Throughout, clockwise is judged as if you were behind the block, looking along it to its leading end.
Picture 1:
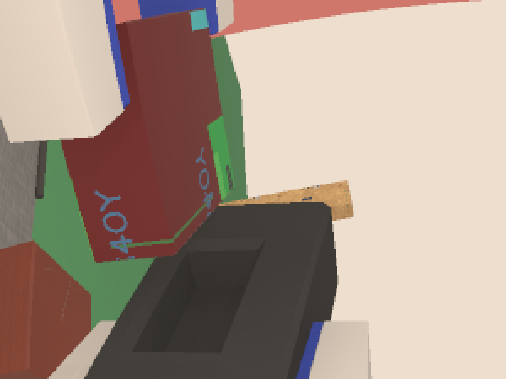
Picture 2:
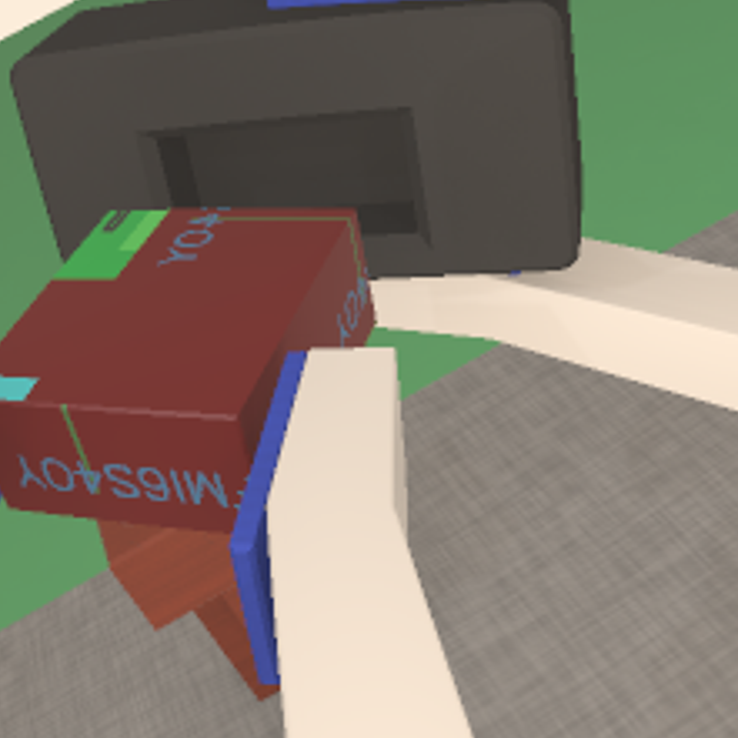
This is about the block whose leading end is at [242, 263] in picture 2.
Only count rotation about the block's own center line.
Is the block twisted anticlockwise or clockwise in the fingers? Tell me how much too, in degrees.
Anticlockwise, 4°
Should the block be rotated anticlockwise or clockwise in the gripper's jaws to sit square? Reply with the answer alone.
Clockwise
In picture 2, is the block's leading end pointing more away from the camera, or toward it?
Away
